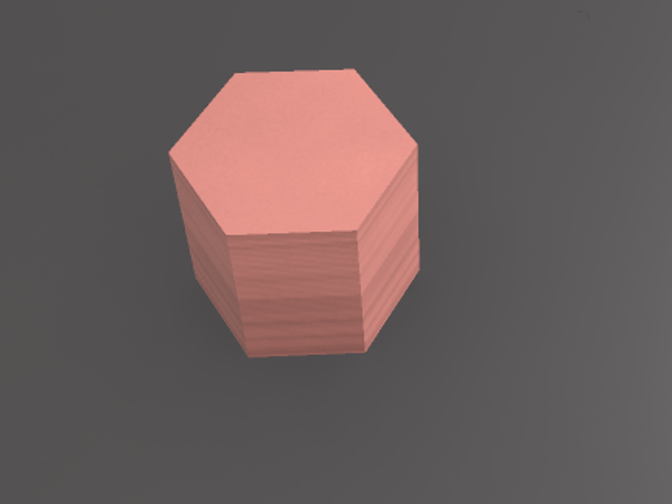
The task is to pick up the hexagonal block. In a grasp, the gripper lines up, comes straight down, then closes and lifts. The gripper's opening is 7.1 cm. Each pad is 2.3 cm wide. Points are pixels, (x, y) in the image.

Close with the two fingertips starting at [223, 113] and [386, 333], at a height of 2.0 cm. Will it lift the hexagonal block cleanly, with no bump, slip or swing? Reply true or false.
true
